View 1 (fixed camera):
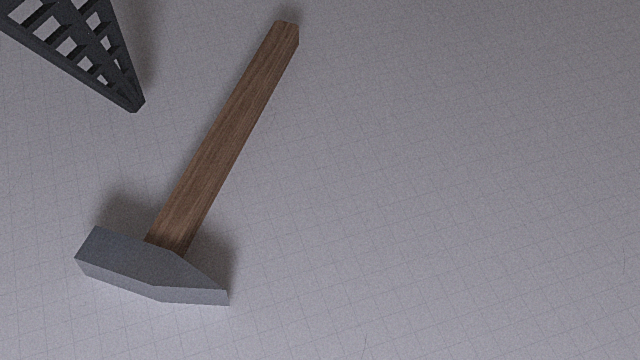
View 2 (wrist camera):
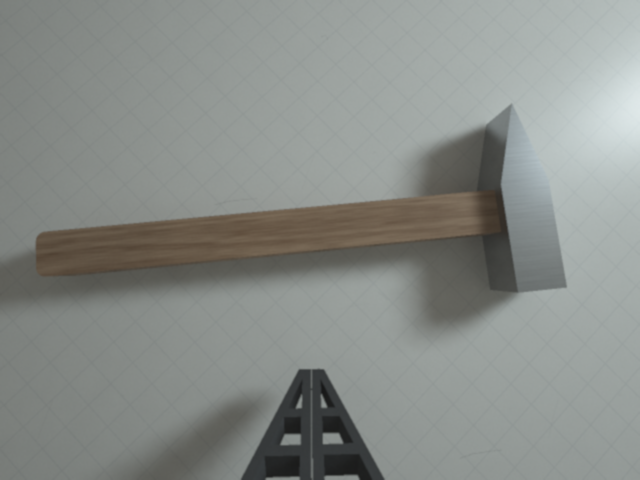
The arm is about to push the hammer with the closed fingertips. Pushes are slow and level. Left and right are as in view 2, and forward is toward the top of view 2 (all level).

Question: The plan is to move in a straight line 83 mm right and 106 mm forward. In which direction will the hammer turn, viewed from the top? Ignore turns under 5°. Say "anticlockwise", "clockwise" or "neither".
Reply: clockwise

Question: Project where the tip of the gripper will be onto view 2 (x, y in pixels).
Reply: (493, 132)

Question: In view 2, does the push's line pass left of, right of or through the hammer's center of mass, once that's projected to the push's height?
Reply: Left of it

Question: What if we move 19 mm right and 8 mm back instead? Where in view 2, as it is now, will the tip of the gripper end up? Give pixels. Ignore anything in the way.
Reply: (356, 394)

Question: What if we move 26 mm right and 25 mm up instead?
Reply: (388, 398)
